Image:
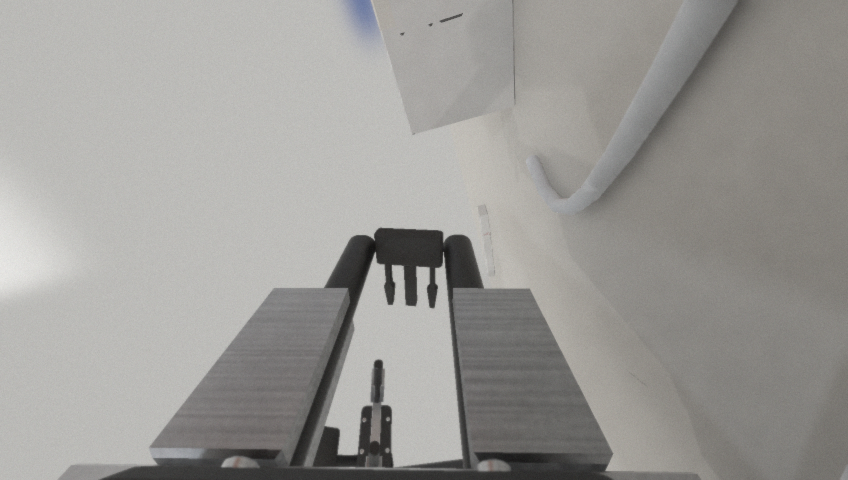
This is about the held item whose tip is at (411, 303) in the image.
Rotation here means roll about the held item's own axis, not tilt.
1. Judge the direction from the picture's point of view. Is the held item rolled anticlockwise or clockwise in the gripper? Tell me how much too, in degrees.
6.5 degrees clockwise

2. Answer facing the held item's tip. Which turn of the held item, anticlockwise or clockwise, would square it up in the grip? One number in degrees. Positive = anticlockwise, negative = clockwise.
-6.5

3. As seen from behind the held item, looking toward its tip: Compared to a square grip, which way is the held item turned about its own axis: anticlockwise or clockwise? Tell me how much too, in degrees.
6.5 degrees clockwise

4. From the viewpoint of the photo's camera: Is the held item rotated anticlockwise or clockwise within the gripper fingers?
clockwise
